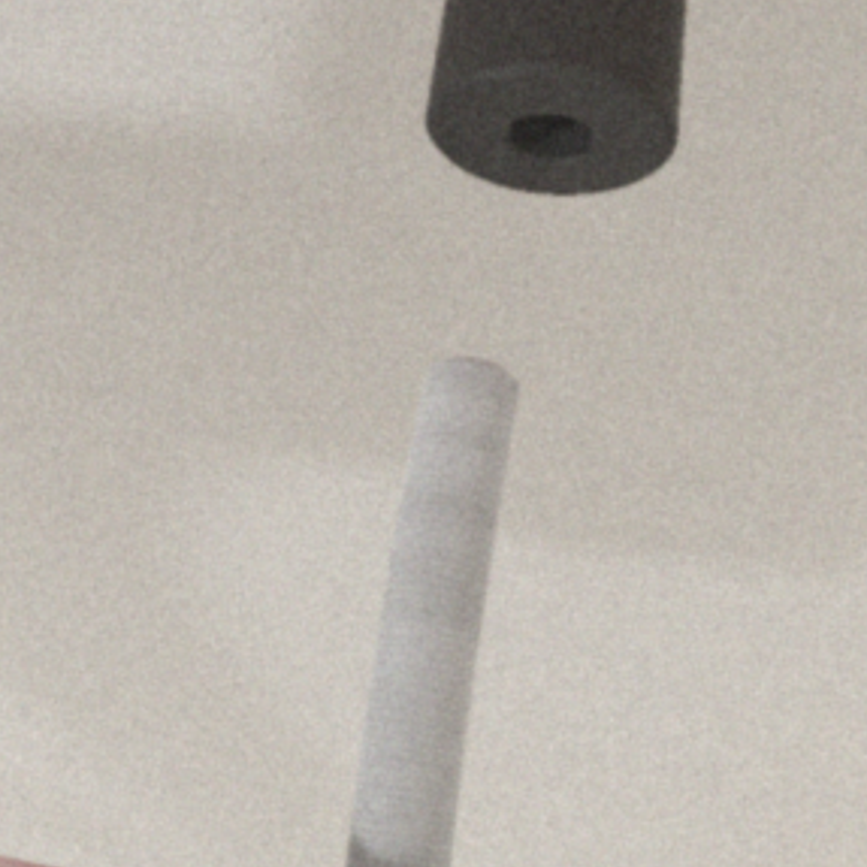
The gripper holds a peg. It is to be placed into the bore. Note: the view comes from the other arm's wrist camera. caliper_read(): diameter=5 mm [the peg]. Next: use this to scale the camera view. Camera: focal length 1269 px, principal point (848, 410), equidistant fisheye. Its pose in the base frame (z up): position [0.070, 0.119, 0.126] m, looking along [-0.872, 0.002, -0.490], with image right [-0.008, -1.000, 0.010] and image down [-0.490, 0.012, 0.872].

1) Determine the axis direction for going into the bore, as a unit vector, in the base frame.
[0.20, 0.00, -0.98]

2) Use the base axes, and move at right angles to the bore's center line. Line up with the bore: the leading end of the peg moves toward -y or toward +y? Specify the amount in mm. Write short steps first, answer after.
Move to the right ≈ 2.8 mm, along [-0.28, -0.96, -0.06]
Move away from the viewer ≈ 3.2 mm, along [-0.94, 0.29, -0.19]
y: 2.8 × -0.96 + 3.2 × 0.29 = -1.8 mm
Answer: 1.8 mm -y

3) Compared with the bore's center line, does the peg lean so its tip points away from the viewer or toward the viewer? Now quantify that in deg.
2 degrees away

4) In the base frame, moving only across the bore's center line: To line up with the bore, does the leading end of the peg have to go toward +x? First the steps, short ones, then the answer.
Move to the right ≈ 2.8 mm, along [-0.28, -0.96, -0.06]
Move away from the viewer ≈ 3.2 mm, along [-0.94, 0.29, -0.19]
x: 2.8 × -0.28 + 3.2 × -0.94 = -3.8 mm
Answer: no

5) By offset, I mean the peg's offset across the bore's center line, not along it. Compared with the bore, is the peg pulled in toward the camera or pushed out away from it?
Pulled in

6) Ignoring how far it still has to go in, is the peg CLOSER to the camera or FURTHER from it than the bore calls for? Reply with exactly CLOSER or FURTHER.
CLOSER

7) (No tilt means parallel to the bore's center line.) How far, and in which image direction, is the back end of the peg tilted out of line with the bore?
6° to the left

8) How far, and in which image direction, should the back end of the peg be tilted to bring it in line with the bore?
6° to the right

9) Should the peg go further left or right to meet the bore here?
right

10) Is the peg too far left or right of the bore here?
left

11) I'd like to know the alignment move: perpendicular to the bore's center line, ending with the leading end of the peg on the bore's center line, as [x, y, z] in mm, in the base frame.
[-3.8, -1.8, -0.8]
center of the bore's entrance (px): (550, 139)
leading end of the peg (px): (475, 371)
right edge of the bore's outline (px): (595, 144)
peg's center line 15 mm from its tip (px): (424, 663)
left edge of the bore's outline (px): (505, 135)
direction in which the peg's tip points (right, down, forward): [0.07, -0.93, 0.36]
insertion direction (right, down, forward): [-0.01, -0.95, 0.31]
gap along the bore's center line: 15.6 mm
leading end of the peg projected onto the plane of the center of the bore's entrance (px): (504, 107)
